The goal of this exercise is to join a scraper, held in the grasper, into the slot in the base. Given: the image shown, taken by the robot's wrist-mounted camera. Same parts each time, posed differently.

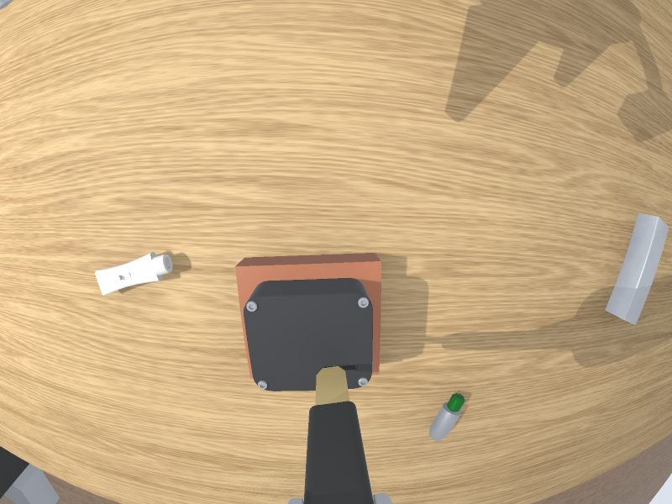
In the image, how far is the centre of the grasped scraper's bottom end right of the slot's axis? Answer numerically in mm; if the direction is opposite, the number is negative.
-6

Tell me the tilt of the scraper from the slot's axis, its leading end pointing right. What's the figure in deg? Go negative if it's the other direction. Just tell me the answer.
0

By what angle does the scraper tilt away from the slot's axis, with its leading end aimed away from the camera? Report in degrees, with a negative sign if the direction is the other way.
6

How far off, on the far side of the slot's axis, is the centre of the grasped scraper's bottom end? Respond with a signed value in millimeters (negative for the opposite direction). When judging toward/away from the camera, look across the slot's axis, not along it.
-3

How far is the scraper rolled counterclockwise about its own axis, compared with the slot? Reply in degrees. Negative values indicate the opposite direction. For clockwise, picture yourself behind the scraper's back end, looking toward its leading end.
6

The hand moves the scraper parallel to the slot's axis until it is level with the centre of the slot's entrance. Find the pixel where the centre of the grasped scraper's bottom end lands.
(330, 365)

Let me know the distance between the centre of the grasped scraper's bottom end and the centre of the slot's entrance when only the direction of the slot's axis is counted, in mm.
3 mm

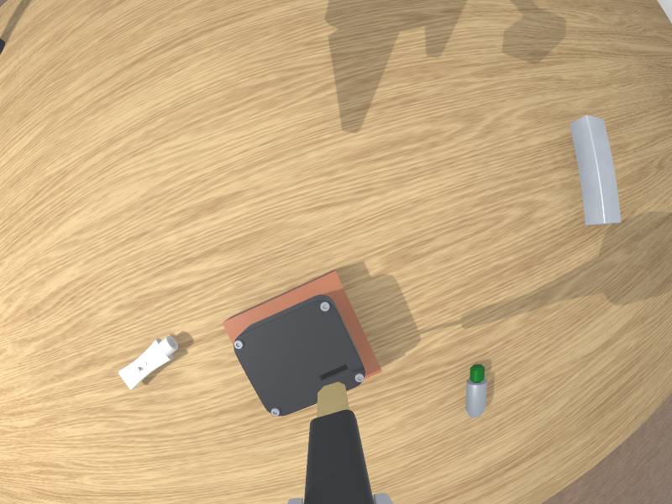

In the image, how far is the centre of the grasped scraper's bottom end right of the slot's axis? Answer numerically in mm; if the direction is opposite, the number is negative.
-2

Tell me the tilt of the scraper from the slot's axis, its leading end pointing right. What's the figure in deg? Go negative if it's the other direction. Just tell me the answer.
0

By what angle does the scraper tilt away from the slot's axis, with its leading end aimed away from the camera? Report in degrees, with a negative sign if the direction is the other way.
0

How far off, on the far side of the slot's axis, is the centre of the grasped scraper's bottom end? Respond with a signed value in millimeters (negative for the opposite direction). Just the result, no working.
1

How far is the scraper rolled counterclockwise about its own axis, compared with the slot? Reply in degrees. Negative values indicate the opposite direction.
-7

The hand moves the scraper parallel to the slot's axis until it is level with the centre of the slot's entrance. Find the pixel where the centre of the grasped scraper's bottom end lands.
(330, 373)

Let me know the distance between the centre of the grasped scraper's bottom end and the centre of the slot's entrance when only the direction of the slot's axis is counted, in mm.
17 mm

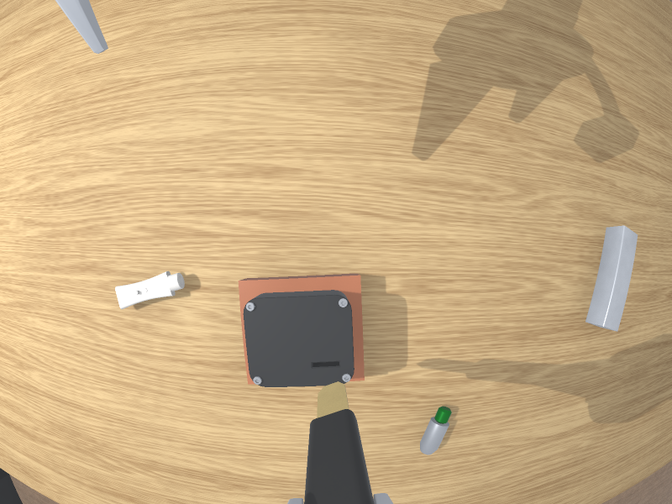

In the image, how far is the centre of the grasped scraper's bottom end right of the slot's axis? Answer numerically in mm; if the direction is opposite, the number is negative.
3

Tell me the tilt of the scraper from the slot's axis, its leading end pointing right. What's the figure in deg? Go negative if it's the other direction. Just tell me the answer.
0

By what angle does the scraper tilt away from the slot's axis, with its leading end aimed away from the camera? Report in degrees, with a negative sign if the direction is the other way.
0

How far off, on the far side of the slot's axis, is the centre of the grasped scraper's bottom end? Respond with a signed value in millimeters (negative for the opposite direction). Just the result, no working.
2

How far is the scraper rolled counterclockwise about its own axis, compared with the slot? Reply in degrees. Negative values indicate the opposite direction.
18

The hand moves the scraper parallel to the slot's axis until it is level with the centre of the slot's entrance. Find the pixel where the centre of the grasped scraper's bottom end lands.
(330, 368)

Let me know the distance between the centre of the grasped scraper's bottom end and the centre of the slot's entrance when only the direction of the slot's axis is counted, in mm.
28 mm

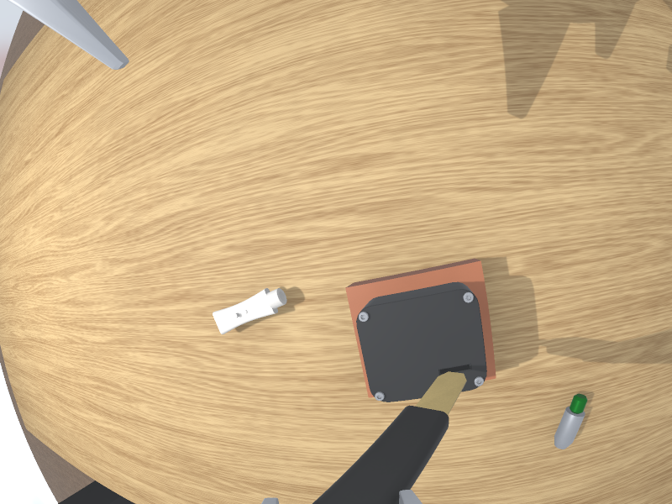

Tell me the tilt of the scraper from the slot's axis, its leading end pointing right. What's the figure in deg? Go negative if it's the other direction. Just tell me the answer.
20

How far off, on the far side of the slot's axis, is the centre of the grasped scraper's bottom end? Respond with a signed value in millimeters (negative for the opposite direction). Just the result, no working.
-3

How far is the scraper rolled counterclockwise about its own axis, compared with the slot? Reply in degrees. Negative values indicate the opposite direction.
-9

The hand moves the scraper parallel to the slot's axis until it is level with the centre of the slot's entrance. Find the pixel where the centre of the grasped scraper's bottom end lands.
(454, 364)

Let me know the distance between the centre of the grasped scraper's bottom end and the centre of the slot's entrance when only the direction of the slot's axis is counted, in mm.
12 mm

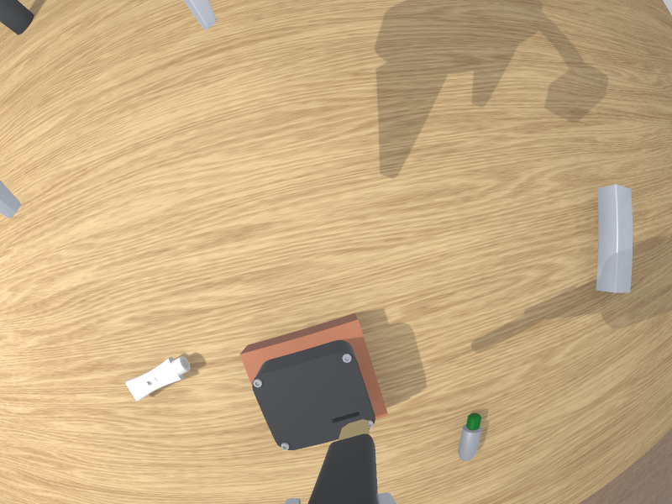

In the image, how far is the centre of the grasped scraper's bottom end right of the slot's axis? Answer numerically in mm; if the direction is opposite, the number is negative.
5

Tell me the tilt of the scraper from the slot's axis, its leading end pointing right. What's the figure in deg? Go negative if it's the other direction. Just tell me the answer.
5

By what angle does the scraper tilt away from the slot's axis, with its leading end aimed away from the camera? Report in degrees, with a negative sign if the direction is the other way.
15

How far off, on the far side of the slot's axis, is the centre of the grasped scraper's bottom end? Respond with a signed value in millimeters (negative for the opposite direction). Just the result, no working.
-9

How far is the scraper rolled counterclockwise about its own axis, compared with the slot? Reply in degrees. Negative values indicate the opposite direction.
1

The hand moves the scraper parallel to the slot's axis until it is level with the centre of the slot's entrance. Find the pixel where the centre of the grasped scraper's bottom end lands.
(352, 405)

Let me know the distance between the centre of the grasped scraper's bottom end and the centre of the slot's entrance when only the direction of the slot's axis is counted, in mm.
22 mm

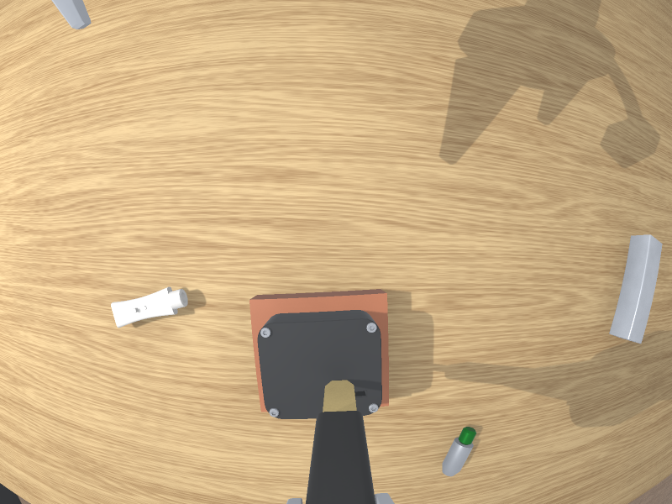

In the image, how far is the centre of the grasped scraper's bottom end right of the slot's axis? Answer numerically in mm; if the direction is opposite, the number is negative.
-5

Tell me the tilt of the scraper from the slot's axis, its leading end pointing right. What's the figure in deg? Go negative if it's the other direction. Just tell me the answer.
3

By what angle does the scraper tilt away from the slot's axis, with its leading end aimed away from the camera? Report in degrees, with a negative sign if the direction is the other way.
-1

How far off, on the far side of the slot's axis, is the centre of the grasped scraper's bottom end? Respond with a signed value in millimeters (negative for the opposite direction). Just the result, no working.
-11

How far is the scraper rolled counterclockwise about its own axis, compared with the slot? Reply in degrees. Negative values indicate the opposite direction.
0

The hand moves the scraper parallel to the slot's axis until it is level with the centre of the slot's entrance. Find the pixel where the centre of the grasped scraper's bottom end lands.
(339, 379)

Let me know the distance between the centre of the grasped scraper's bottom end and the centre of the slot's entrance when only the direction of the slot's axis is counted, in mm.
2 mm

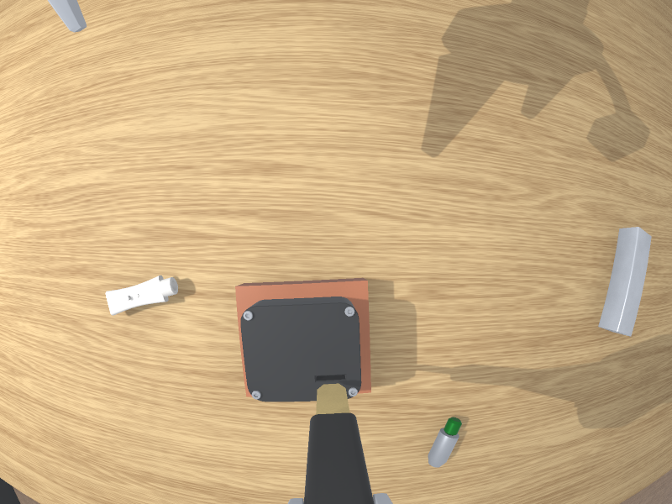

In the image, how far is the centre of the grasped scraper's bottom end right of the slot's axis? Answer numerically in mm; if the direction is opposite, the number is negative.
0

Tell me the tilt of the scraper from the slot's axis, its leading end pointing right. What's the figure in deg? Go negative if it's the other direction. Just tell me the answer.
0

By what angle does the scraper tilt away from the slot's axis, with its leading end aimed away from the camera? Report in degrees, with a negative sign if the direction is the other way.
0

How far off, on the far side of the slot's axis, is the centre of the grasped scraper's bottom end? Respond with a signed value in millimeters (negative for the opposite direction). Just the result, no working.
0

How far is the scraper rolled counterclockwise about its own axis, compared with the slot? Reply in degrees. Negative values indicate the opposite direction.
0

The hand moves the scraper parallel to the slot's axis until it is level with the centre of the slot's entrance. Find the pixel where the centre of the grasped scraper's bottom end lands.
(330, 378)

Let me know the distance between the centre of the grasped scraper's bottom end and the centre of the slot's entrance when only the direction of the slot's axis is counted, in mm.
10 mm

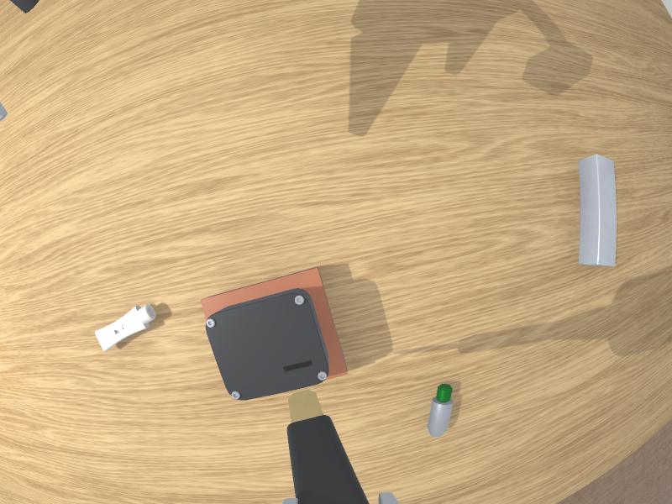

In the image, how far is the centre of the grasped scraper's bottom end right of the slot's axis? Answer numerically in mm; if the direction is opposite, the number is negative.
4

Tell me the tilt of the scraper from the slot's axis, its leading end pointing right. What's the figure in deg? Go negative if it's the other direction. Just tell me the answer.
-8

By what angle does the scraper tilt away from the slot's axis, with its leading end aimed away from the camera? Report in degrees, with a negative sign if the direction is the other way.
4

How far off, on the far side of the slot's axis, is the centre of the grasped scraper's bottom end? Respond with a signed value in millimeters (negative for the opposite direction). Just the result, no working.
8

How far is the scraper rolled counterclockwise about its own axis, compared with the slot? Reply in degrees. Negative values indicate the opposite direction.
-3

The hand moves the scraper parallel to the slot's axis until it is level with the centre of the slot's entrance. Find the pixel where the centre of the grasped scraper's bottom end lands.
(303, 378)

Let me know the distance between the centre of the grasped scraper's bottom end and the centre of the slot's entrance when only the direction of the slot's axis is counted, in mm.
21 mm
